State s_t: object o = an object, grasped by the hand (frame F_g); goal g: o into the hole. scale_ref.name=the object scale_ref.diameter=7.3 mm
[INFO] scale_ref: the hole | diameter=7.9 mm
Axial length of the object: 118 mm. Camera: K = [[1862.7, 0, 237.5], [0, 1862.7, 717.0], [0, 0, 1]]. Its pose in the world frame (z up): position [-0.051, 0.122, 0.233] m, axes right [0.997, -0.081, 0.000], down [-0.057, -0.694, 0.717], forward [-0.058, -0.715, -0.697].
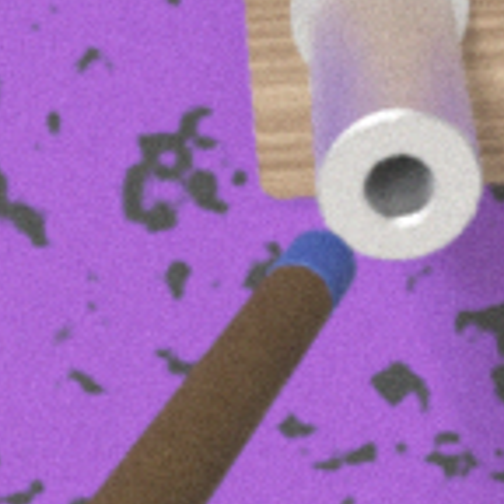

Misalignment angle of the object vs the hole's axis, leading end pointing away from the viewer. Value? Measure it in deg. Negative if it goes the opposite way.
16

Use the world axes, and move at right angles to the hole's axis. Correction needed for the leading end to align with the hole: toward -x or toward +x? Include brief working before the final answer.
Move to the right ≈ 8.6 mm, along [1.00, 0.04, 0.00]
Move away from the viewer ≈ 6.6 mm, along [0.04, -1.00, 0.00]
x: 8.6 × 1.0 + 6.6 × 0.04 = 8.9 mm
=> +x

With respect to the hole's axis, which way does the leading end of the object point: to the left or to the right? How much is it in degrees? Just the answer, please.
right, 13°

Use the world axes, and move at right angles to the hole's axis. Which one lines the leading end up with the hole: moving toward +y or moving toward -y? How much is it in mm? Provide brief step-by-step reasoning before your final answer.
Move to the right ≈ 8.6 mm, along [1.00, 0.04, 0.00]
Move away from the viewer ≈ 6.6 mm, along [0.04, -1.00, 0.00]
y: 8.6 × 0.04 + 6.6 × -1.0 = -6.3 mm
=> -y, 6.3 mm

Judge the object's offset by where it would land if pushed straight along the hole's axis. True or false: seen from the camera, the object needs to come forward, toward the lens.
False

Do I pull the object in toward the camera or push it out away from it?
Push it out away from the camera, 6.6 mm.

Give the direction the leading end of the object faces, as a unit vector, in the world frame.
[0.24, -0.25, -0.94]

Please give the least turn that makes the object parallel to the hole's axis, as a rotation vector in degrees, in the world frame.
[15, 14, 0]

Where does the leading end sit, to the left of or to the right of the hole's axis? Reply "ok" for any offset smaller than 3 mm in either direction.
left

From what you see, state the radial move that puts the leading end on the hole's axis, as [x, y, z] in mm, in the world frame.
[8.9, -6.2, 0.0]
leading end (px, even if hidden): (322, 262)
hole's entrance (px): (399, 189)
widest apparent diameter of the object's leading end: 54 px
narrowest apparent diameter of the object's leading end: 50 px
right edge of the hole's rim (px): (435, 185)
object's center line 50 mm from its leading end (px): (176, 465)
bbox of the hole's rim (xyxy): [364, 157, 435, 221]
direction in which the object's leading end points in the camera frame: [0.26, -0.51, 0.82]
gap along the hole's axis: 23.2 mm
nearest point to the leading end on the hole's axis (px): (413, 309)
